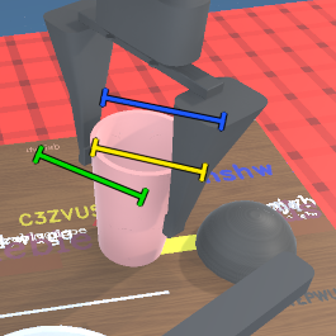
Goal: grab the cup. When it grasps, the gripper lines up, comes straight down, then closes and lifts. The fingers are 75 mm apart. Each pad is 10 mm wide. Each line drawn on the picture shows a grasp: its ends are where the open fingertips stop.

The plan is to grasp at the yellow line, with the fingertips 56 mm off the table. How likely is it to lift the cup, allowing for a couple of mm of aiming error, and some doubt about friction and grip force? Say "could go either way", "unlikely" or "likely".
unlikely
